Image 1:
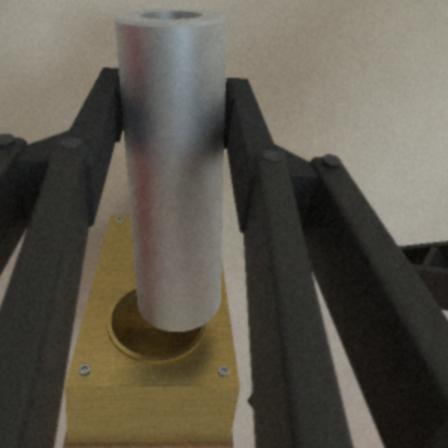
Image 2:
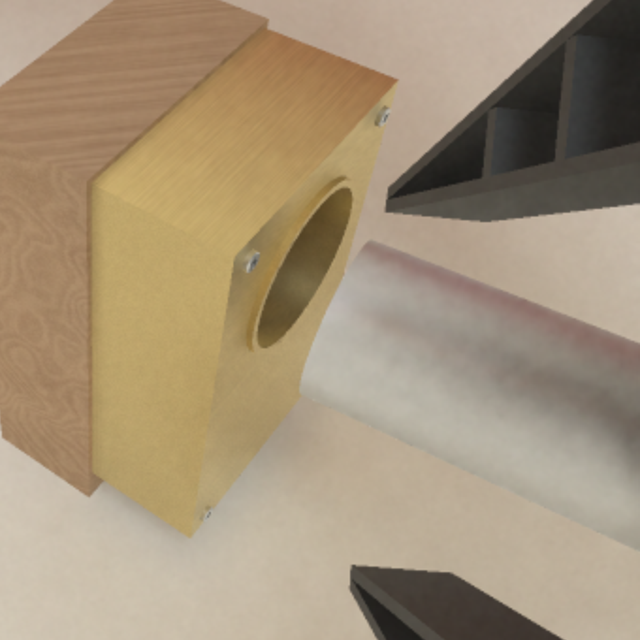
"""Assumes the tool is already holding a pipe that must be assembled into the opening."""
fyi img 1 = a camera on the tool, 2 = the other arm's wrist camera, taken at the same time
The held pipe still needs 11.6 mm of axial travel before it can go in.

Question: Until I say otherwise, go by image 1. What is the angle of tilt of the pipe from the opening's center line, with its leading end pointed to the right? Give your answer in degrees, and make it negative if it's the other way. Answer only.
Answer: 6
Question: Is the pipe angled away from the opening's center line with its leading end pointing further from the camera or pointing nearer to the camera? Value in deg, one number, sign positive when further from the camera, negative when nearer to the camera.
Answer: 1
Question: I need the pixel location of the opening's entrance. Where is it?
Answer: (157, 316)
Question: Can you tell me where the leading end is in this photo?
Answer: (179, 297)
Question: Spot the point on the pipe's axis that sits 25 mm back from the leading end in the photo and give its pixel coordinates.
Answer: (178, 246)
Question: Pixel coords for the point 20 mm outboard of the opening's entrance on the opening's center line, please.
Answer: (160, 278)
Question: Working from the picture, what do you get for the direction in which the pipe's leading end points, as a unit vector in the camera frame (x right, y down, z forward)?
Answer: [0.00, 0.92, 0.39]
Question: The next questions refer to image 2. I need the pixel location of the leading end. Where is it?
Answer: (337, 318)
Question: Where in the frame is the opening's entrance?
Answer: (305, 269)
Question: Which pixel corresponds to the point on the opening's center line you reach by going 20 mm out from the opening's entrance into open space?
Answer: (395, 314)
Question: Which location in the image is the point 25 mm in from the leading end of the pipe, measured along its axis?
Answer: (463, 371)
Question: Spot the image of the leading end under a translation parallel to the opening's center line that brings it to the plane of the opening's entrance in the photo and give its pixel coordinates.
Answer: (285, 291)
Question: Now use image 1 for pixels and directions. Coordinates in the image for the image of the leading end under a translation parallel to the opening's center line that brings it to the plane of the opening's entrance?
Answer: (177, 318)
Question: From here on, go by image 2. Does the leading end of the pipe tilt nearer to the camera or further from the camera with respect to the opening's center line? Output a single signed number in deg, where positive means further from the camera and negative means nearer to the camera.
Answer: -3
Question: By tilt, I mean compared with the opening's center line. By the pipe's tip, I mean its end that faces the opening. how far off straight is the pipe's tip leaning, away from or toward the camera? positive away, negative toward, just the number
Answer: -3°
